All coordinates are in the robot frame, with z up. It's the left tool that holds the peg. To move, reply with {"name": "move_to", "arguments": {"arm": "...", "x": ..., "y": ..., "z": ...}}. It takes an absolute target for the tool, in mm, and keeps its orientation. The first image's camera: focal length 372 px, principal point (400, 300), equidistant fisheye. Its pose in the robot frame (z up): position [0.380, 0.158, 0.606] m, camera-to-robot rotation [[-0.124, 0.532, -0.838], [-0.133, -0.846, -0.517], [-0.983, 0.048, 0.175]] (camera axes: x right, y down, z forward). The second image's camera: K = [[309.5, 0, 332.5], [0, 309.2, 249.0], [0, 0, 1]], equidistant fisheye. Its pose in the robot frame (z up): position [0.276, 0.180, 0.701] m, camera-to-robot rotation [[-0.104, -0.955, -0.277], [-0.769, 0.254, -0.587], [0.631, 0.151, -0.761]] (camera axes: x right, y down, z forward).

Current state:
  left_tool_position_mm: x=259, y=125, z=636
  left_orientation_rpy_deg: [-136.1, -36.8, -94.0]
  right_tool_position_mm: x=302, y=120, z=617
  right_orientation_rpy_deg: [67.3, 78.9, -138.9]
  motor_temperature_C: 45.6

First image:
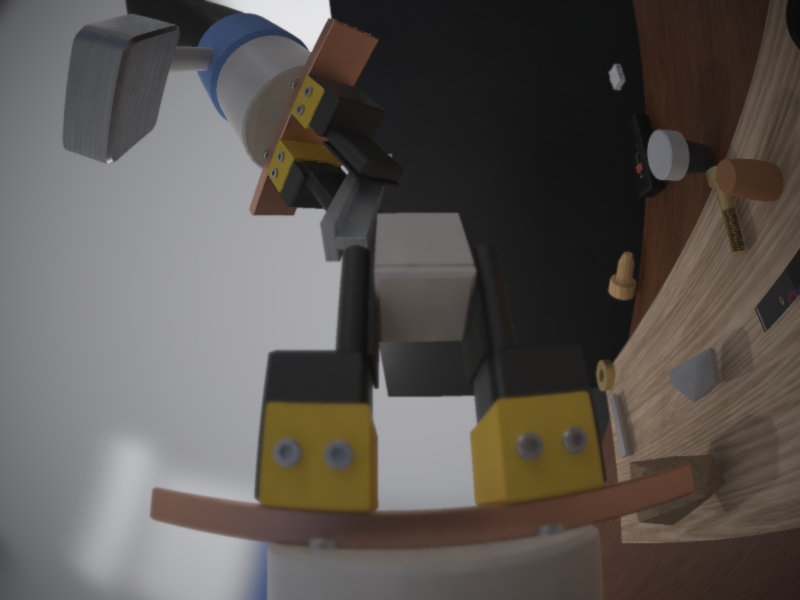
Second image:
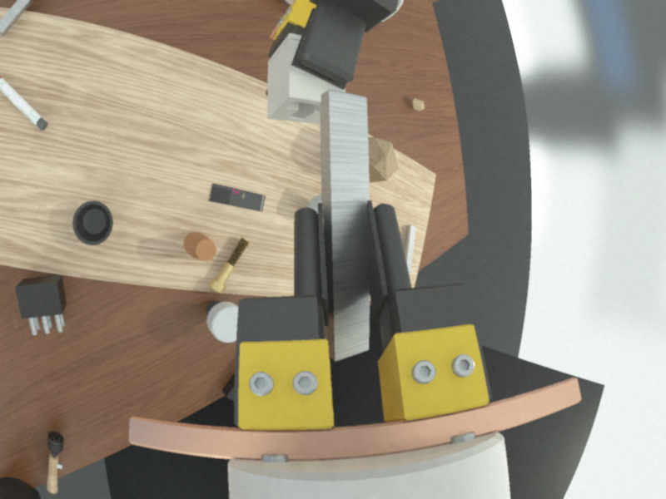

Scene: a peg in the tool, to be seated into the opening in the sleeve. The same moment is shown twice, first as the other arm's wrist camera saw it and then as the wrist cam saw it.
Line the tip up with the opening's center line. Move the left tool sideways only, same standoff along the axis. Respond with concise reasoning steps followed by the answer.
Now at x=259, y=125, z=636
Move by x=-3, y=-2, z=-18
x: 259 - 3 = 256
y: 125 - 2 = 123
z: 636 - 18 = 618
=> {"name": "move_to", "arguments": {"arm": "left", "x": 256, "y": 123, "z": 618}}
